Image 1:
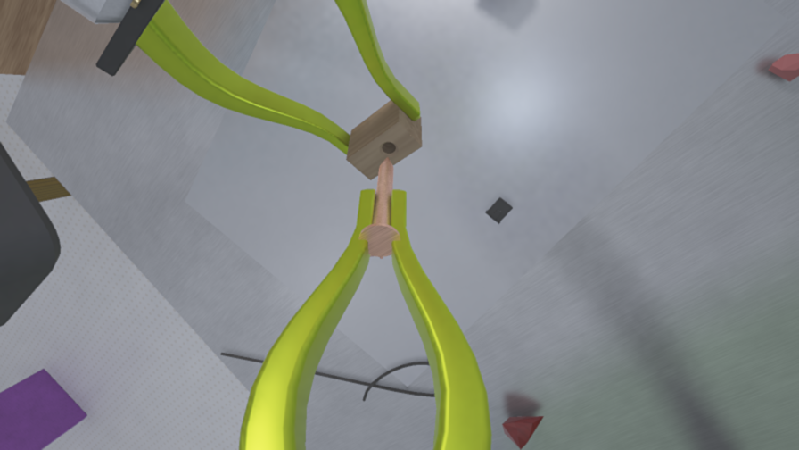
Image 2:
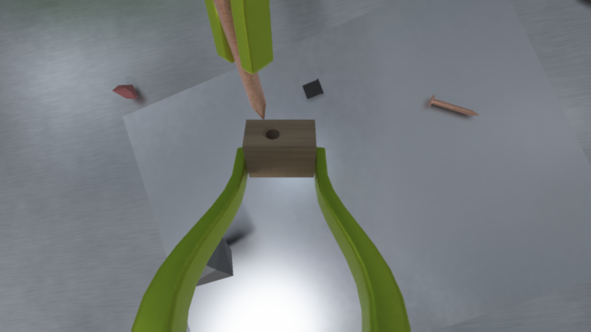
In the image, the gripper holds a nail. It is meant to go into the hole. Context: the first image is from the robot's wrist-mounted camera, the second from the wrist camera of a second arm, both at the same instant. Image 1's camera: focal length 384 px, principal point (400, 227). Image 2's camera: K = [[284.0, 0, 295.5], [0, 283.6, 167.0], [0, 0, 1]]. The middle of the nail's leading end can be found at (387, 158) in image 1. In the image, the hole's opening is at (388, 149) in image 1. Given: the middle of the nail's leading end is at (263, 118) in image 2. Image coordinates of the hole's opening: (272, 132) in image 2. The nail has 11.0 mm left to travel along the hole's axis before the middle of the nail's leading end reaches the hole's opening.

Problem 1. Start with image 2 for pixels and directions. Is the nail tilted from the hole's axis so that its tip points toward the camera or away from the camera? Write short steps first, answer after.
If it were straight, the nail would be seen about 47° from end-on
It's seen about 41° from end-on
Its back end leans 47 - 41 = 6° toward the camera, so its tip points away from the camera
=> away

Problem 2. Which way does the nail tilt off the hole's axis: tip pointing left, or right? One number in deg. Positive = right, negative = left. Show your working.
Tip at (263, 118)
30 mm back along its center line: (242, 53)
If it were straight, that would be at (254, 45)
The difference has a component of 12.5 px left
At about 3.37 px/mm, that's 12.5 / 3.37 = 3.7 mm
Its back end leans asin(3.7 / 30) = 7° that way, so its tip points right
=> 7

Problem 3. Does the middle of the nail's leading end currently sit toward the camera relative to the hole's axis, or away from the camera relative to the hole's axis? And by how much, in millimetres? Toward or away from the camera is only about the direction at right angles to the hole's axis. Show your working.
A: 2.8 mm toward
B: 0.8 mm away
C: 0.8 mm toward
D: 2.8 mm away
Image 2: tip at (263, 118), hole at (272, 132)
Image 1: tip at (387, 158), hole at (388, 149)
Let g be the gap along the axis, d the offset away from image 2's camera, and s the offset to the right in image 2
s ≈ -3.1 mm
In image 2 it looks 5.7 mm out along the axis: 0.7 g + 0.72 d + 0.01 s = 5.7
In image 1 it looks -0.3 mm across the axis (right is positive): 0.79 d - 0.61 s = -0.3
Solving: g = 11.0 mm, d = -2.8 mm
=> A

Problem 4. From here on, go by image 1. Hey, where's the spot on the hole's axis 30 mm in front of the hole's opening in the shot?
(385, 198)

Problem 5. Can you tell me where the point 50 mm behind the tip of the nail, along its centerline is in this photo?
(380, 239)

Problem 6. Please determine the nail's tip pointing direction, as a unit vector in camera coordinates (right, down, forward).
[0.02, -0.63, 0.78]

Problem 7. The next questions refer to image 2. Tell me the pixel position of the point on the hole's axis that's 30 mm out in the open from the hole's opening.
(266, 70)

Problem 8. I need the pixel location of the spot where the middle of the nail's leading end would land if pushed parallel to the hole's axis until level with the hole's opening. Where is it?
(265, 137)

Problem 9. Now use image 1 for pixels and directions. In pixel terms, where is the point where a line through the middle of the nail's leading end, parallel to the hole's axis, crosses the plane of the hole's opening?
(388, 141)
